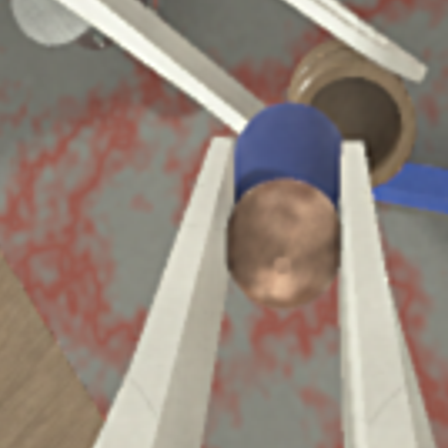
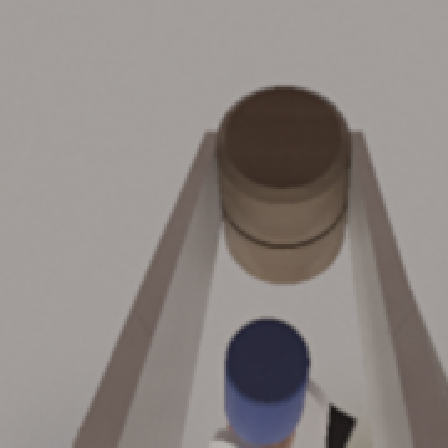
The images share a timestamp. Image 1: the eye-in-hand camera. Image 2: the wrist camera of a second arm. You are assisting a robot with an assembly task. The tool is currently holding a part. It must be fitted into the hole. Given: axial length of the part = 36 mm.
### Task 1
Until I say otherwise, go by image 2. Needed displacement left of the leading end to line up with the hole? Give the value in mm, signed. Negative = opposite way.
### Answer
-3

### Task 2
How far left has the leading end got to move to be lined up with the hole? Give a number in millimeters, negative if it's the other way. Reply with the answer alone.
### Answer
-3

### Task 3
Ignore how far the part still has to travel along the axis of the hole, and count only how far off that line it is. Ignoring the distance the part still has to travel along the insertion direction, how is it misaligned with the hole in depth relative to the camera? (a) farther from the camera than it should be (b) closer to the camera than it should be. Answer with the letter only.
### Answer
b

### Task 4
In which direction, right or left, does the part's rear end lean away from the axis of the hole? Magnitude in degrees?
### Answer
left, 3°

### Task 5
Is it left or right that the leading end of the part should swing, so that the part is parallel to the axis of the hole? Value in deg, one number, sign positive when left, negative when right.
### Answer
+3
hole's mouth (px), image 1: (352, 126)
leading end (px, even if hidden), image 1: (290, 157)
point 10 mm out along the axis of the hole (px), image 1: (356, 142)
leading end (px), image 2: (267, 359)
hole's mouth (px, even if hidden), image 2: (284, 225)
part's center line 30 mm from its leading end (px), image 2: (261, 426)
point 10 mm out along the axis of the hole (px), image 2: (285, 258)
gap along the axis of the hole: 27 mm
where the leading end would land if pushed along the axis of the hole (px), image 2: (264, 282)
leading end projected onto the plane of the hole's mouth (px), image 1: (290, 114)
